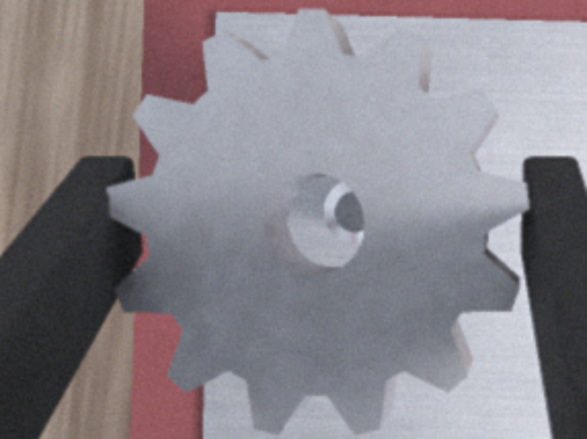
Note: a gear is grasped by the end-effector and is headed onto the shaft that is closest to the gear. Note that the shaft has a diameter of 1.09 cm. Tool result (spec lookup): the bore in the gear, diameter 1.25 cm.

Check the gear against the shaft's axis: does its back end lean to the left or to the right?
Left
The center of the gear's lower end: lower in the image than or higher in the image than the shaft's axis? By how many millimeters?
0.8 mm lower
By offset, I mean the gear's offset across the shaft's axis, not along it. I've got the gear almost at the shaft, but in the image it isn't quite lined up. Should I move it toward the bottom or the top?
top
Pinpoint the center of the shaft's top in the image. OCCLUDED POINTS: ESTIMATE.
(355,211)
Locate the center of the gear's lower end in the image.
(333,220)
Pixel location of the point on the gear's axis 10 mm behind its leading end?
(320,222)
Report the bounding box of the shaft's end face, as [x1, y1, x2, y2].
[334, 190, 376, 232]
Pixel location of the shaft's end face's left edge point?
(334,211)
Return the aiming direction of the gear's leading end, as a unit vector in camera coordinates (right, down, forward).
[0.08, 0.00, 1.00]
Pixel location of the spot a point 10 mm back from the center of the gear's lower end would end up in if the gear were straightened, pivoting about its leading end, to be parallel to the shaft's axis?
(324,222)
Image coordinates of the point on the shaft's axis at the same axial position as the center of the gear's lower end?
(333,215)
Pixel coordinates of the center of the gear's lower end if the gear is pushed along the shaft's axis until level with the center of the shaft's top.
(355,216)
